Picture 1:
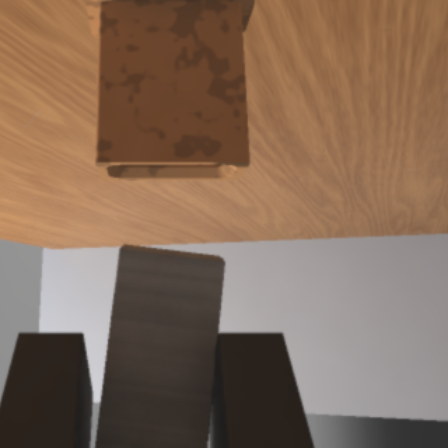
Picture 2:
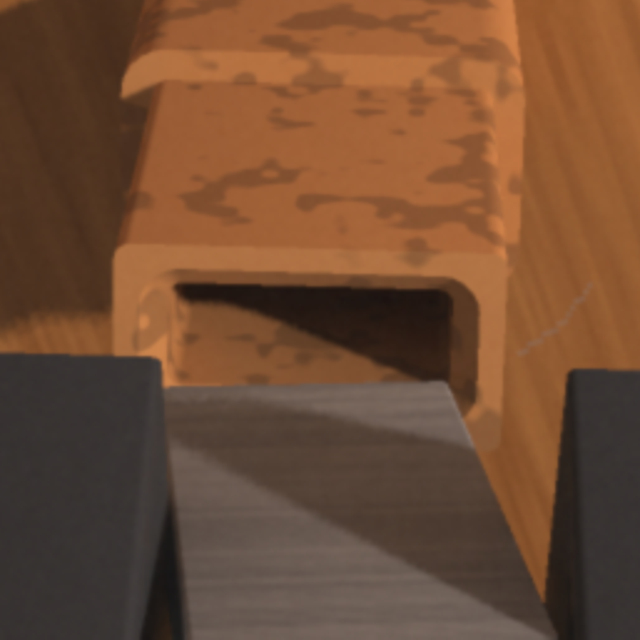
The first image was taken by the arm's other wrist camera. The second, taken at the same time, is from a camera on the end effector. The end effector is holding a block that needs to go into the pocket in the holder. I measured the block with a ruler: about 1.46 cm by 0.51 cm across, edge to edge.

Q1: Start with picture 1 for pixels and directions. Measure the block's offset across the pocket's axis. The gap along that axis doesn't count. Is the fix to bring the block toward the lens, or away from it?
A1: Toward the lens, 1.0 mm.
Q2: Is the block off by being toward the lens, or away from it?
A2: Away from the lens, 1.0 mm.
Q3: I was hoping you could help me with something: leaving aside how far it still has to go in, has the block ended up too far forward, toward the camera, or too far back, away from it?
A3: back
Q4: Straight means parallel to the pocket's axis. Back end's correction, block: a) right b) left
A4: a
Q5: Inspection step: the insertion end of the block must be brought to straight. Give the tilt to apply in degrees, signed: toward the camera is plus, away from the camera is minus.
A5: -9°
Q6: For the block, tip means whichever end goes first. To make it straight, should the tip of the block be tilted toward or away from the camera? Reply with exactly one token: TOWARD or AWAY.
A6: AWAY
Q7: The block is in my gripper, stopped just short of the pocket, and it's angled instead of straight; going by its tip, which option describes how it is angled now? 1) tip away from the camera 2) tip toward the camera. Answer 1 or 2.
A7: 2
